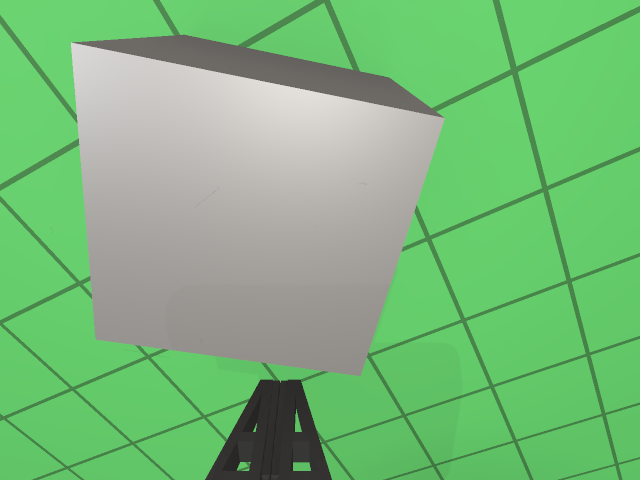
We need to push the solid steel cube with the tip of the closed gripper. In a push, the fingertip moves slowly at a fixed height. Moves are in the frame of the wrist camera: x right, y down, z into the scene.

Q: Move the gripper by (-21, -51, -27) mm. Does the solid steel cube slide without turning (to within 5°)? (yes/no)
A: no
